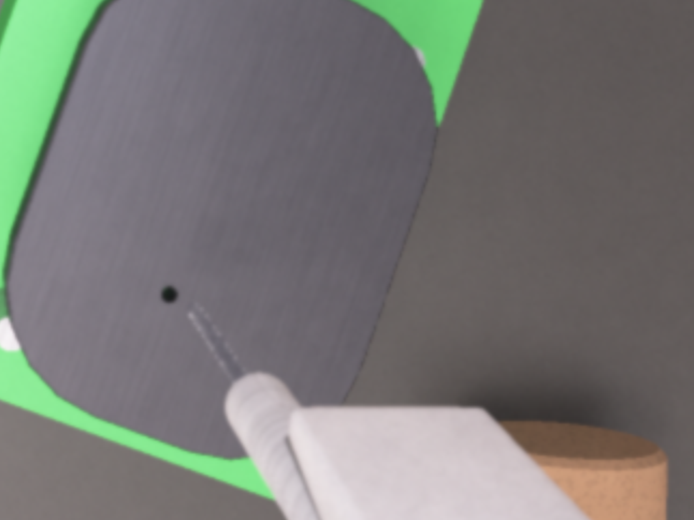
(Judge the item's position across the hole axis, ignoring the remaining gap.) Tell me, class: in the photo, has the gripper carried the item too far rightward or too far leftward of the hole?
It has carried it too far rightward.
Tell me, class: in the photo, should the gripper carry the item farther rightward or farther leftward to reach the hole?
It should carry it farther leftward.
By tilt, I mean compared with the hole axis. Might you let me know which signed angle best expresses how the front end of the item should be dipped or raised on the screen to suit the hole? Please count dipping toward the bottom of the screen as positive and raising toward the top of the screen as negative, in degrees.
+3°
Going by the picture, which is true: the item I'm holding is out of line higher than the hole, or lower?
higher
